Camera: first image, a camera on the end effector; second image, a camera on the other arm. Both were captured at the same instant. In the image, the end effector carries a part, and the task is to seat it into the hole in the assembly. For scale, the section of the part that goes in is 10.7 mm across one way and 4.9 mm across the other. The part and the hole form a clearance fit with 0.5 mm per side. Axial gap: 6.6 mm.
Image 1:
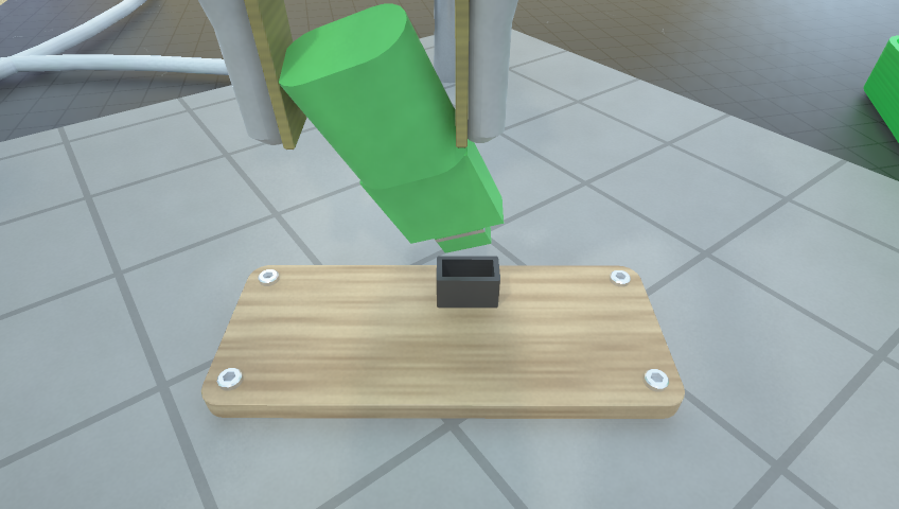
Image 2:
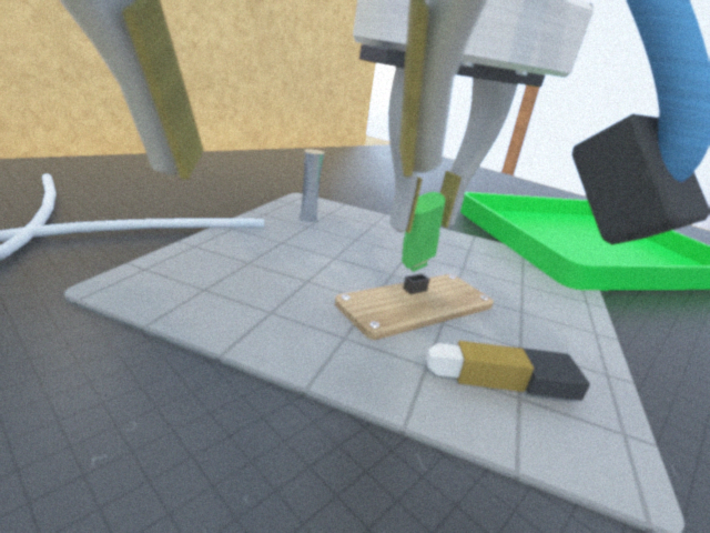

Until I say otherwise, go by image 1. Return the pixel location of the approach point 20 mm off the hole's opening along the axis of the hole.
(470, 193)
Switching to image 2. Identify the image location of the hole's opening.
(417, 277)
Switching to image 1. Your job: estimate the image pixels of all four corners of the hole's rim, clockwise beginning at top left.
(442, 259), (493, 259), (494, 276), (441, 276)
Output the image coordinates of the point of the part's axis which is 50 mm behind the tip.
(351, 64)
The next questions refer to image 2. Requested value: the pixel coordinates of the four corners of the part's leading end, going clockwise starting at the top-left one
(408, 267), (422, 261), (426, 266), (412, 272)
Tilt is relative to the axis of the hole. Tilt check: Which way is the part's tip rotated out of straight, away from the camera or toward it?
The tip is rotated 28° away from the camera.
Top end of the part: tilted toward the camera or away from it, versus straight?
Toward
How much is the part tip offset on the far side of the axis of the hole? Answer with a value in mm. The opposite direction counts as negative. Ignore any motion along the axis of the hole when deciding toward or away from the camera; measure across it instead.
1.4
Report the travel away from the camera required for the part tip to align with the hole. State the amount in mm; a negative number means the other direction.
-1.4
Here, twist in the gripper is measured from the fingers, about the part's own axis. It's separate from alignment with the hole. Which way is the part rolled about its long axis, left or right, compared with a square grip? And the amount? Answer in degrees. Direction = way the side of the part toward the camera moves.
0 degrees
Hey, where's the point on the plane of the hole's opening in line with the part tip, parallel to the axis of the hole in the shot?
(415, 276)
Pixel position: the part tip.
(417, 266)
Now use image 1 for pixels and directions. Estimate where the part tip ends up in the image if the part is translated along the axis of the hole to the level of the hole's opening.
(467, 262)
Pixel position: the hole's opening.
(468, 268)
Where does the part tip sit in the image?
(468, 239)
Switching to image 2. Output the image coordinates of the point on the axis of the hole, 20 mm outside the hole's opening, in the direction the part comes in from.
(424, 248)
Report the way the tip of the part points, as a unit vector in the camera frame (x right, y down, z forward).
[0.04, 0.62, 0.78]
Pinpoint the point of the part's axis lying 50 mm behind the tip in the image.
(425, 207)
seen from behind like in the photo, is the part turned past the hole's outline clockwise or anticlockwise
clockwise
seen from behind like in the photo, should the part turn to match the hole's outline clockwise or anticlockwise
anticlockwise
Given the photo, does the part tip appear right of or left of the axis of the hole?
Left
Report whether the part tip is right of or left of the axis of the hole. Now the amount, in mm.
Left, 1.5 mm
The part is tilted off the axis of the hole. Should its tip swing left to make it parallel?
Yes
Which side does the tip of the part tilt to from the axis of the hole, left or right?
Right
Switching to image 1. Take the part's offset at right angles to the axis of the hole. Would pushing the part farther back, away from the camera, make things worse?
Yes
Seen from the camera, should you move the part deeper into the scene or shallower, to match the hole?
Shallower
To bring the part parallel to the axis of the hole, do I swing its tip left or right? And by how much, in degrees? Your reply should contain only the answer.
Left, 21 degrees
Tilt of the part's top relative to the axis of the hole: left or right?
Left
